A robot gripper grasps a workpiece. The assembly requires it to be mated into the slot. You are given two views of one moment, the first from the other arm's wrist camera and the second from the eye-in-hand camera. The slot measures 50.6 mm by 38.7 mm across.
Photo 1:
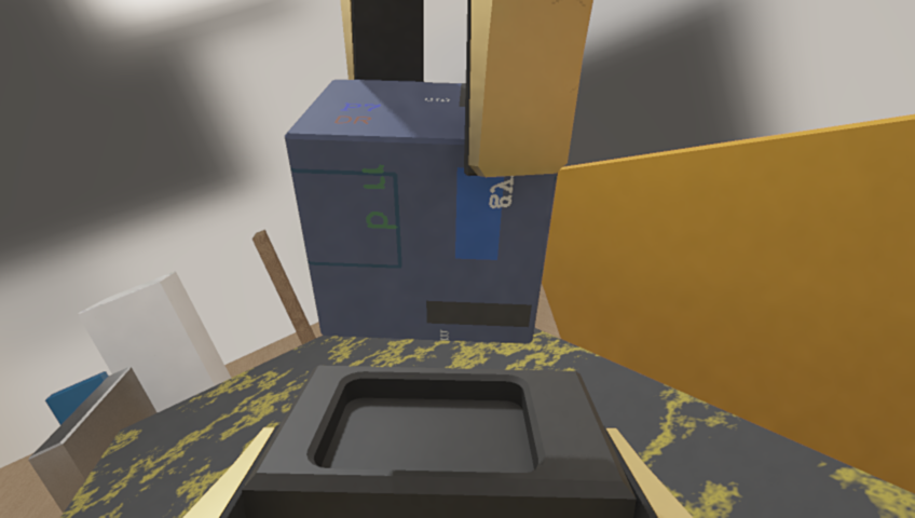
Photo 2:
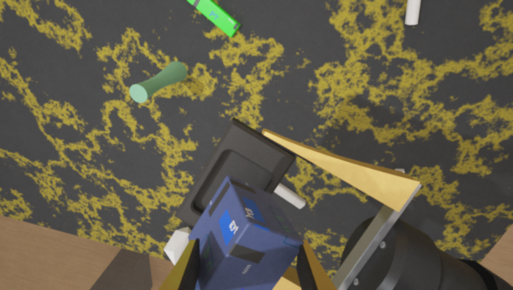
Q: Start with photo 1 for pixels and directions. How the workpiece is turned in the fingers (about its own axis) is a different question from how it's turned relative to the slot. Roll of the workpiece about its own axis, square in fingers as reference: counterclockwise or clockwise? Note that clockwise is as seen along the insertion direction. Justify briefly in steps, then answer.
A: Across its leading end, its midline runs from (340, 289) to (524, 296)
Square in the fingers, that would run from (343, 323) to (507, 266)
So it's rolled about 33° clockwise
=> clockwise
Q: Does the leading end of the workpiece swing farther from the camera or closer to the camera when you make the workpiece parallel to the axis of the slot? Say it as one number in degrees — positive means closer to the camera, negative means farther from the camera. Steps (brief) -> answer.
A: If it were straight, the workpiece would be seen about 70° from end-on
It's seen about 51° from end-on
Its back end leans 70 - 51 = 19° closer to the camera, so its leading end points farther from the camera
=> 19
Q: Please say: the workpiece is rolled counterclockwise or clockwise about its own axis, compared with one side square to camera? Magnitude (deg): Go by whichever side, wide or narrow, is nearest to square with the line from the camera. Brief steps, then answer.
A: Across its leading end, its midline runs from (340, 289) to (524, 296)
Square to the camera, that would run from (338, 294) to (523, 291)
So it's rolled about 5° clockwise
=> clockwise, 5 degrees
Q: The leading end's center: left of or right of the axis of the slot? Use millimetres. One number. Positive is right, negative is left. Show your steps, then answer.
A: Leading end at (431, 293), slot at (430, 414)
Gap along the axis ≈ 33.1 mm
Pushed straight in, it lands at (431, 417)
Its miss has a component of 1.2 px right
Scale that way ≈ 3.98 px/mm
Offset = 1.2 / 3.98 = 0.3 mm
=> 0.3
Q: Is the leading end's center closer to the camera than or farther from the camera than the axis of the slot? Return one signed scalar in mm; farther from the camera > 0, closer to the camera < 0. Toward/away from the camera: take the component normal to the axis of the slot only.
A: -1.4
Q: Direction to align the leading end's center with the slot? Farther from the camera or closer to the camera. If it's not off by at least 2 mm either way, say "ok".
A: ok
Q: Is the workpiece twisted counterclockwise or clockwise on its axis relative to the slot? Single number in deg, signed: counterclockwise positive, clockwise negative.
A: -1
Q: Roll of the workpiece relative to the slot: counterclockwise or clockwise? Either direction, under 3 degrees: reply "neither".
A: neither
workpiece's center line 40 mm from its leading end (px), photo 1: (430, 124)
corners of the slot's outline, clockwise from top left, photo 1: (348, 373), (522, 377), (542, 468), (307, 463)
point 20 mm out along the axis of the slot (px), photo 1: (430, 341)
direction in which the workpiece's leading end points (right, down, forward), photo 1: [-0.02, 0.82, 0.57]
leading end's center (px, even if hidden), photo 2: (230, 215)
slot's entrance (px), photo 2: (232, 192)
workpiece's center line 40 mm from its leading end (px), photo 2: (250, 267)
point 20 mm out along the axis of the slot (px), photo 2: (230, 205)
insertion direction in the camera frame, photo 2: [-0.02, -0.21, 0.98]
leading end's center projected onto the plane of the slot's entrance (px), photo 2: (234, 193)
